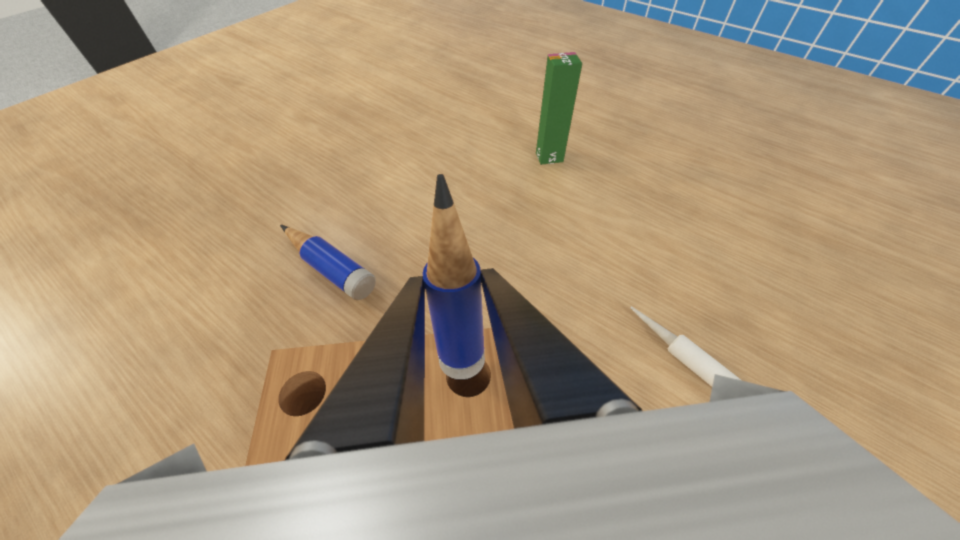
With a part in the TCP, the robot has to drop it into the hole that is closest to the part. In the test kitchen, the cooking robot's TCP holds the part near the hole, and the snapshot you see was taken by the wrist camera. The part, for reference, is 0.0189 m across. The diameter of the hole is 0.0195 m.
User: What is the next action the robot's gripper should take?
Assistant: Tilt the part's top 9 degrees to the near side, pivoting on its bottom. Shift the part 2 mm right and 3 mm to the near side. Then push it straight in.

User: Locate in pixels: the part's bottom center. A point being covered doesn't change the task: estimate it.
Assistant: [462, 360]

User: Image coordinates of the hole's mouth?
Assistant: [468, 375]

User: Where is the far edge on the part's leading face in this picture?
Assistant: [460, 343]

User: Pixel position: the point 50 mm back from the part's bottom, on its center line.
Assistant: [452, 274]

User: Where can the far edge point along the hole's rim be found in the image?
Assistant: [466, 354]

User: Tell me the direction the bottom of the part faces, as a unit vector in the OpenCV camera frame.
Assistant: [0.04, 0.72, 0.69]

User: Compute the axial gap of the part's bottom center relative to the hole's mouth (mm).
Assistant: 10 mm

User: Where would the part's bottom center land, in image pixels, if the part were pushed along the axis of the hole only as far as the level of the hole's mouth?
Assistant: [463, 369]

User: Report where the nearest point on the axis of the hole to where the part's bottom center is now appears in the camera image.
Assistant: [467, 365]

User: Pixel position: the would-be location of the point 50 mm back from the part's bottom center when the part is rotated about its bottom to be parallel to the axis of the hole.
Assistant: [455, 292]

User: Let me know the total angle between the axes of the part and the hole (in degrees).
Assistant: 9 degrees
